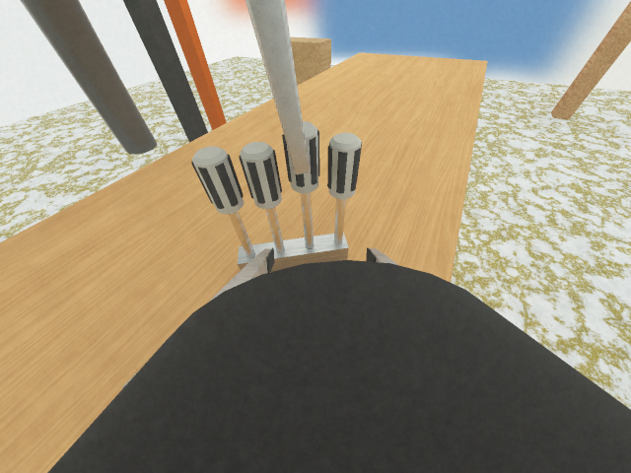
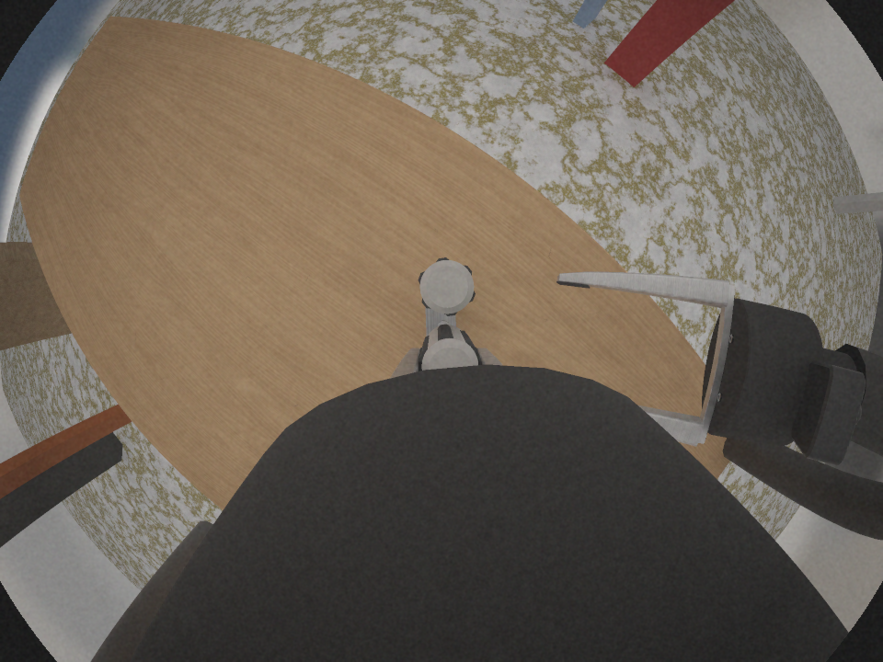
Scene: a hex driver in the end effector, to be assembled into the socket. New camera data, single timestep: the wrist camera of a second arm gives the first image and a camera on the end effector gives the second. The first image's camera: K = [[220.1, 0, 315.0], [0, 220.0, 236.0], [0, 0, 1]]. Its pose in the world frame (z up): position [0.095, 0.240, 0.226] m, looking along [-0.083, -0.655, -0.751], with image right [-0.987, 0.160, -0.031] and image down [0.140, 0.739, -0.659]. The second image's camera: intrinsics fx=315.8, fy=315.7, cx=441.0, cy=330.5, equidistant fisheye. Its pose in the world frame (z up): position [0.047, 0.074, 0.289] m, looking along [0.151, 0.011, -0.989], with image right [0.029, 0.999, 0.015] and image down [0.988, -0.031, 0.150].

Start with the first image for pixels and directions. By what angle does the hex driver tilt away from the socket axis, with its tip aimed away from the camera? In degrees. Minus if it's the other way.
0
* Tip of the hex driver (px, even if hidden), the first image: (309, 246)
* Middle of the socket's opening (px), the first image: (309, 246)
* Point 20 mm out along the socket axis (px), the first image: (308, 234)
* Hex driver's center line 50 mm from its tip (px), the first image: (307, 214)
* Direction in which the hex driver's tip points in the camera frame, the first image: [0.03, 0.66, 0.75]
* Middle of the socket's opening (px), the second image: (443, 325)
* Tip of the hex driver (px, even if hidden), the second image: (443, 325)
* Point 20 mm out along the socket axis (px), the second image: (443, 329)
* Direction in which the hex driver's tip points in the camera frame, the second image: [-0.02, -0.15, 0.99]
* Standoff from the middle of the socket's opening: 0.2 mm
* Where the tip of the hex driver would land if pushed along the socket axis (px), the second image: (443, 325)
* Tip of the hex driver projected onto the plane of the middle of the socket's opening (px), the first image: (309, 246)

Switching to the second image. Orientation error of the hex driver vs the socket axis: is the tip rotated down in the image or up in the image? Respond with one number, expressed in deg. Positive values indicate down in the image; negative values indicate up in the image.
0
